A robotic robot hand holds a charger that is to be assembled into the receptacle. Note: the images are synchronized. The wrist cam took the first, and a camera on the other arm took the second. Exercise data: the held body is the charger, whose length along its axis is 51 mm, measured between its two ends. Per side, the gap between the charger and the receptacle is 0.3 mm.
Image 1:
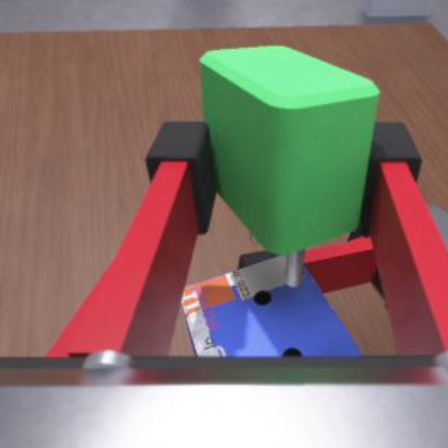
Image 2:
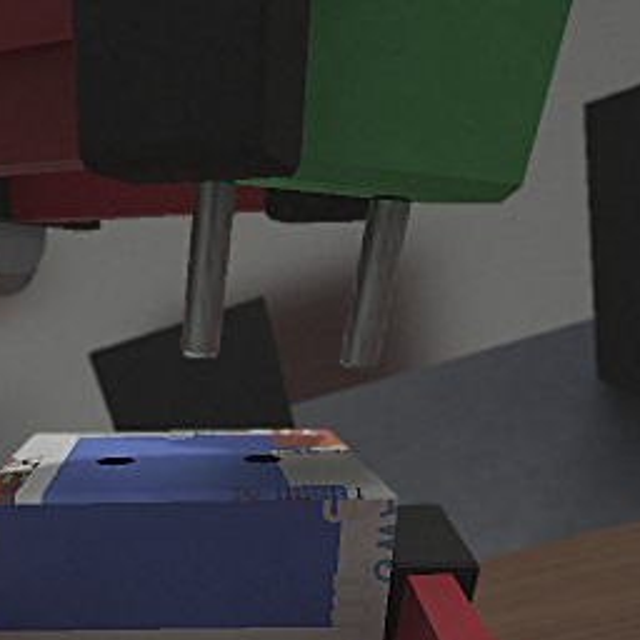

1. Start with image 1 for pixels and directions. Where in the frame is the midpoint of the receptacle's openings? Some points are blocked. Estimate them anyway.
(276, 325)
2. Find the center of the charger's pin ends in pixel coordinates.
(274, 259)
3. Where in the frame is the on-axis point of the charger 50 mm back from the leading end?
(282, 71)
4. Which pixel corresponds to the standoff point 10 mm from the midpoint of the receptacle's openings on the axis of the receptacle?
(276, 301)
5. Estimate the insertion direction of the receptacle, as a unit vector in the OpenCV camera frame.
[-0.02, 0.81, 0.59]
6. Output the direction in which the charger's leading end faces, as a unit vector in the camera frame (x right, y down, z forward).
[-0.05, 0.88, 0.48]
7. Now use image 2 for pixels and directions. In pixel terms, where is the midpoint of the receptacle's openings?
(188, 460)
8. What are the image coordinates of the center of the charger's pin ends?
(279, 361)
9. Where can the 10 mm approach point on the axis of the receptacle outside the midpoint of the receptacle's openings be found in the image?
(188, 379)
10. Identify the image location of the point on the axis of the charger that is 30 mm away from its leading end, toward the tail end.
(327, 40)
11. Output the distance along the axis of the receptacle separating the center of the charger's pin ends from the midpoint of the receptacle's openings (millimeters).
12.4 mm
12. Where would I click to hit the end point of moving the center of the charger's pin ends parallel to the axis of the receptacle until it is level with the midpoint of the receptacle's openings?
(275, 466)
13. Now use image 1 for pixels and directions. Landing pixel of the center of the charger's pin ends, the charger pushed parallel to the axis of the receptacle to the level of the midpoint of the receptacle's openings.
(274, 289)
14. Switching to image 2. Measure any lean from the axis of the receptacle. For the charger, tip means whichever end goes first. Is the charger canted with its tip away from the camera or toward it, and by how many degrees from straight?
Tip away from the camera, 4°
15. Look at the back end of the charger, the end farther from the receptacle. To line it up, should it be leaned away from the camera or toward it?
Away
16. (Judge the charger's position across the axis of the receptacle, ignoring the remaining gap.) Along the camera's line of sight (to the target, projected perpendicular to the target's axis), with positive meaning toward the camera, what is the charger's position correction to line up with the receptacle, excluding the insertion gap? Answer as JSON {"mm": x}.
{"mm": -3.4}
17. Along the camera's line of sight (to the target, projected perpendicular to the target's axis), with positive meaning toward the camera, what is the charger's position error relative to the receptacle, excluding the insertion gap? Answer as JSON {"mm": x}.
{"mm": 3.4}
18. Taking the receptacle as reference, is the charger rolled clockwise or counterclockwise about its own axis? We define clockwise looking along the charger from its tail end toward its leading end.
counterclockwise
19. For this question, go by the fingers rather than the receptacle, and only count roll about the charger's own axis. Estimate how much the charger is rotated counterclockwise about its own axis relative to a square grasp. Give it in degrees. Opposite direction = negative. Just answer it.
31
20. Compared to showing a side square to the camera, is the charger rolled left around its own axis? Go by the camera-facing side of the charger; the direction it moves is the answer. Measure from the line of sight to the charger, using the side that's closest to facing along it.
no
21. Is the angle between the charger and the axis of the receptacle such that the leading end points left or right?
left
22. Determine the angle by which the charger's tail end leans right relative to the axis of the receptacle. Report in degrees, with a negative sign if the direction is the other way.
6
